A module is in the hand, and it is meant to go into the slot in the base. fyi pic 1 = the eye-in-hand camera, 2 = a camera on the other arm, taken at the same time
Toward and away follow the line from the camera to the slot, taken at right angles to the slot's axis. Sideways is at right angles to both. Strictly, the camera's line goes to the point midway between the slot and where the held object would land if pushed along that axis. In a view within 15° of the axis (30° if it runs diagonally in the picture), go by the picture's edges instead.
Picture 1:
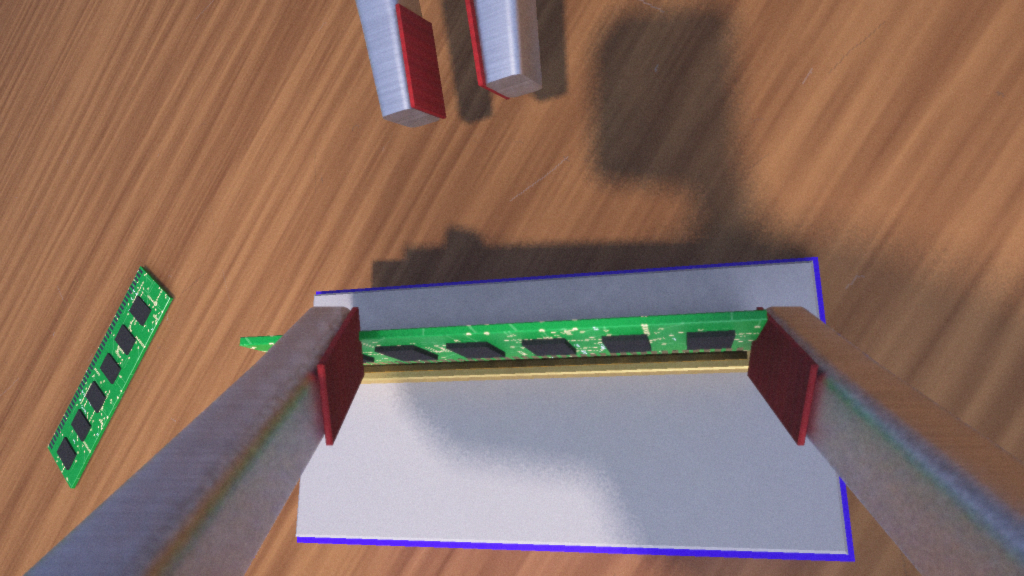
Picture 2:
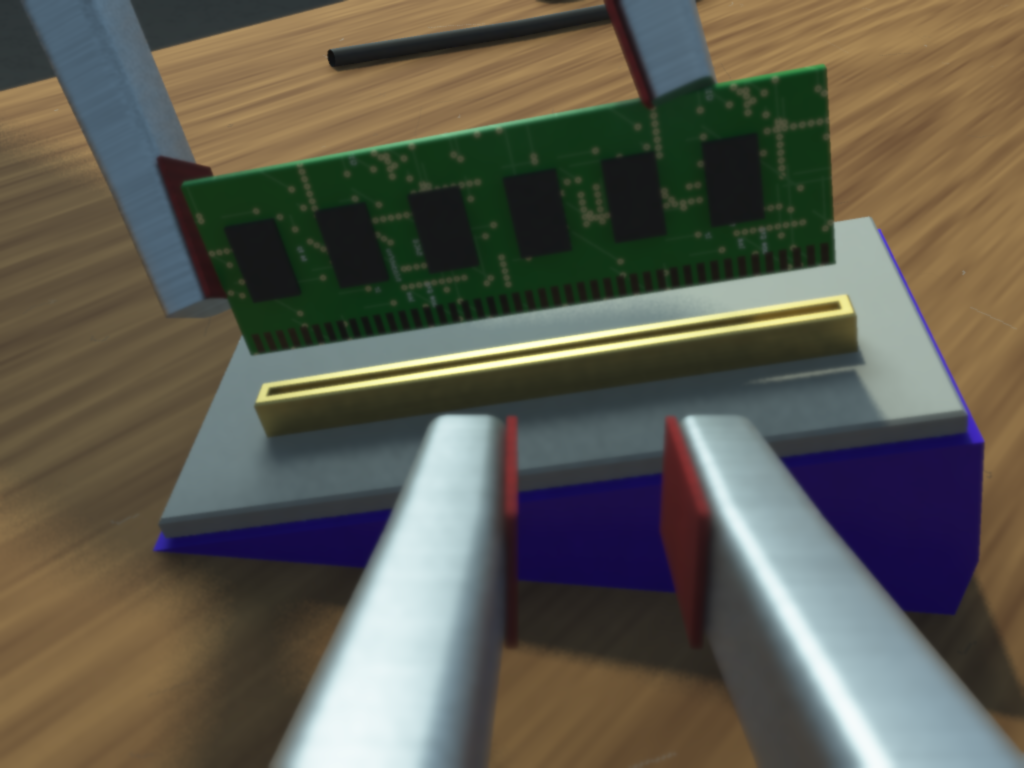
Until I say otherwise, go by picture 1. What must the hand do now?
It's lined up and straight, so slide it straight in.
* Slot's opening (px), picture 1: (527, 361)
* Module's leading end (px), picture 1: (519, 355)
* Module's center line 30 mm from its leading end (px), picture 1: (476, 329)
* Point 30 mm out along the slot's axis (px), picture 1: (489, 338)
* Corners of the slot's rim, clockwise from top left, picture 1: (346, 363), (738, 348), (739, 359), (345, 373)
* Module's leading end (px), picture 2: (531, 309)
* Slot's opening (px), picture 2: (542, 350)
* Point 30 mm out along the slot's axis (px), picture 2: (502, 178)
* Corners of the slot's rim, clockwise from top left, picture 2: (279, 386), (827, 302), (829, 310), (276, 394)
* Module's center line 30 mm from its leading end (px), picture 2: (489, 128)
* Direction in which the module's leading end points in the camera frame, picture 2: [0.21, 0.80, 0.56]
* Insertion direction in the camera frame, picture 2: [0.21, 0.80, 0.57]
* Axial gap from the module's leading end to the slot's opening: 7.8 mm
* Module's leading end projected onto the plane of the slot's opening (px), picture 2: (541, 351)
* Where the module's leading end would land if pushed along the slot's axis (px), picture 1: (528, 360)
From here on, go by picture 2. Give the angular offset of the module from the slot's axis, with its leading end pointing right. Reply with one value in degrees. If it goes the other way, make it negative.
0
